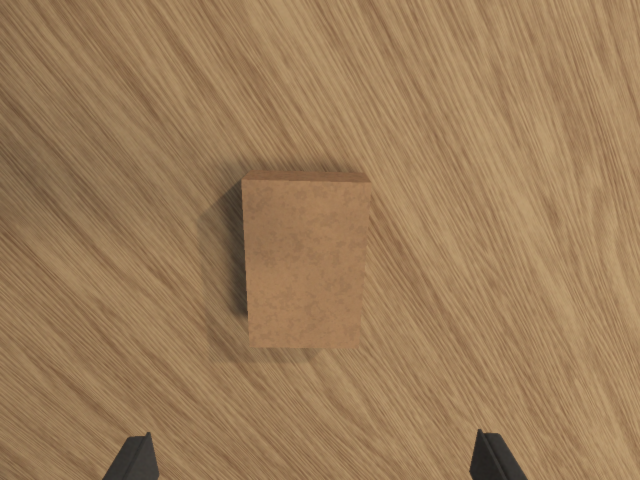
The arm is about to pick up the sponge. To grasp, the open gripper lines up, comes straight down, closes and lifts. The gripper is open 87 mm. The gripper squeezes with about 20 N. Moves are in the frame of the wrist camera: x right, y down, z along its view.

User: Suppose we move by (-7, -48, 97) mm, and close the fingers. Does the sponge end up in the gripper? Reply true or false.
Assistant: true

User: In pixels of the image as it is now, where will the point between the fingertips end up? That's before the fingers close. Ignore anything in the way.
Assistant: (305, 257)

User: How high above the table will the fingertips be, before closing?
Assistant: 24 mm

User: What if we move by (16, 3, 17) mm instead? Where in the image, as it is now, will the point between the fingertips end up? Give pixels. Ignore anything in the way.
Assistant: (365, 431)

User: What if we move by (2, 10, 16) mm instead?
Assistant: (322, 452)
